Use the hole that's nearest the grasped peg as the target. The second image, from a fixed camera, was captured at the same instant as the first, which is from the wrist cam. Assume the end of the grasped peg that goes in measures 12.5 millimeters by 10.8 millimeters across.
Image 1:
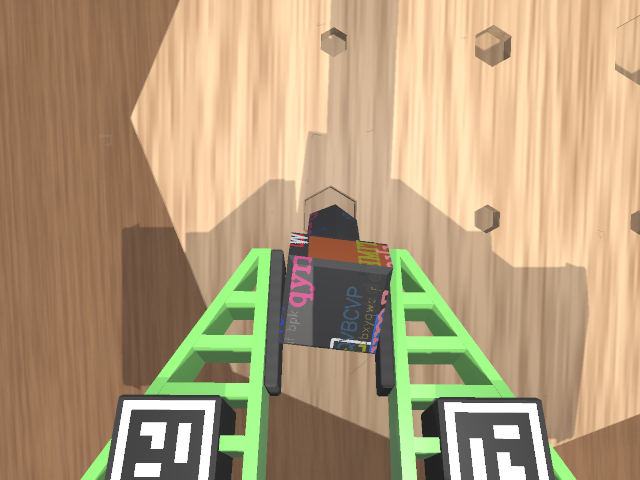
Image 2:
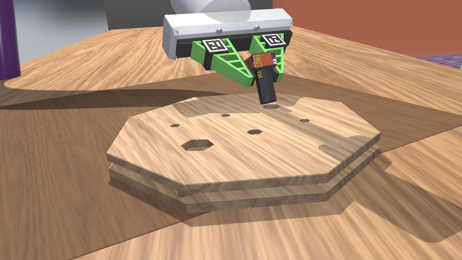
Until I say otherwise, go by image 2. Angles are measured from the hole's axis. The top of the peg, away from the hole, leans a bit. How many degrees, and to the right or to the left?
10° to the left

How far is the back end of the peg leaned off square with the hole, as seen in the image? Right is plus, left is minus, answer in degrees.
-10°

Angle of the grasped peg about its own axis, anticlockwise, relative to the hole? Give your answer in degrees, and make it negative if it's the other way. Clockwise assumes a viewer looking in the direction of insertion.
-6

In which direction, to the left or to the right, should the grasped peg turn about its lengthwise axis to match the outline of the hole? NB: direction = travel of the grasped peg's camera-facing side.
right

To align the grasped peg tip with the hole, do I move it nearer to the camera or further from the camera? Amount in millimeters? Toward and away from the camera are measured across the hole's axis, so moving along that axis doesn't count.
2.3 mm nearer

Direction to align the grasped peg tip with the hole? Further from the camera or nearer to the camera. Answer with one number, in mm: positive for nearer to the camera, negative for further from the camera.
+2.3

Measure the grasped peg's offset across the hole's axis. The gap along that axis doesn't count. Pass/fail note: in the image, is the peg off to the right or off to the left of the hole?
Off to the left

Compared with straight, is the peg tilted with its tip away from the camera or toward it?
It's tilted with its tip toward the camera.

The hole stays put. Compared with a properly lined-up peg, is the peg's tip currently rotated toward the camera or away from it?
The tip is rotated 19° toward the camera.
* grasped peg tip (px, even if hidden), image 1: x=331, y=228
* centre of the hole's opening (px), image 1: x=330, y=215
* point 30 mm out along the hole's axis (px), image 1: x=334, y=215
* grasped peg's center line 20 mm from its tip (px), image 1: x=332, y=267
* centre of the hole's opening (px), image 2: x=271, y=106
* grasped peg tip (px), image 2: x=268, y=102
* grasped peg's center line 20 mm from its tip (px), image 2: x=263, y=76
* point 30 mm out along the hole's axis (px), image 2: x=270, y=65
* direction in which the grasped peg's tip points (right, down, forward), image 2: [0.20, 0.98, 0.00]
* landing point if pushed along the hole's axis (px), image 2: x=268, y=105
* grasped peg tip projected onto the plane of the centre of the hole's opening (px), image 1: x=331, y=228

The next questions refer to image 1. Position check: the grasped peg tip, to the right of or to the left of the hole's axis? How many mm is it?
0.3 mm right

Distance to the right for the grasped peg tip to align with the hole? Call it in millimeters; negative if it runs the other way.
-0.3

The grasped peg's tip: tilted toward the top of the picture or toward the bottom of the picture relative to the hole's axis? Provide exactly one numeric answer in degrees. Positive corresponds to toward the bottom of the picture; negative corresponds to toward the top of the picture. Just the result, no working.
-21

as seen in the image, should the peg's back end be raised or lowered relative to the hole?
it should be raised.
